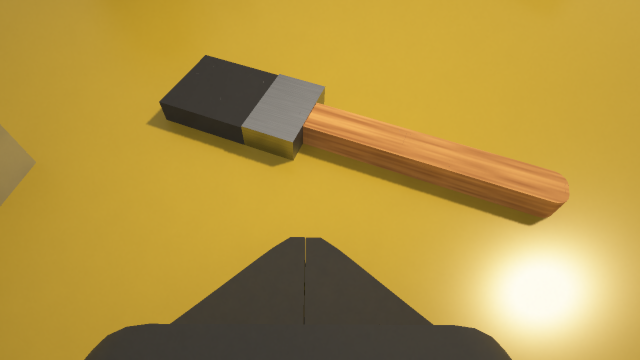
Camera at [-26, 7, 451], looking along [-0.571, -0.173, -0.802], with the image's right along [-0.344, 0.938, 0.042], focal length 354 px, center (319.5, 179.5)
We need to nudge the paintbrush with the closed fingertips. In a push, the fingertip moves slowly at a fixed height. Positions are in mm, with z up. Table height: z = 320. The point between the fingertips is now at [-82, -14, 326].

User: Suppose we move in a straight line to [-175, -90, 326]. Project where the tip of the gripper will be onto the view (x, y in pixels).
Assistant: [241, 66]

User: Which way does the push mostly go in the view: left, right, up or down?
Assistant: up

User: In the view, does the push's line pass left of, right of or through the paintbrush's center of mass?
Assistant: Left of it

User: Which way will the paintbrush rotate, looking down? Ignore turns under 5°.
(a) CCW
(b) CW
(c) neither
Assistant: b

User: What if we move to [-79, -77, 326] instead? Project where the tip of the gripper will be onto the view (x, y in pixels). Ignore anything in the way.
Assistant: [160, 206]
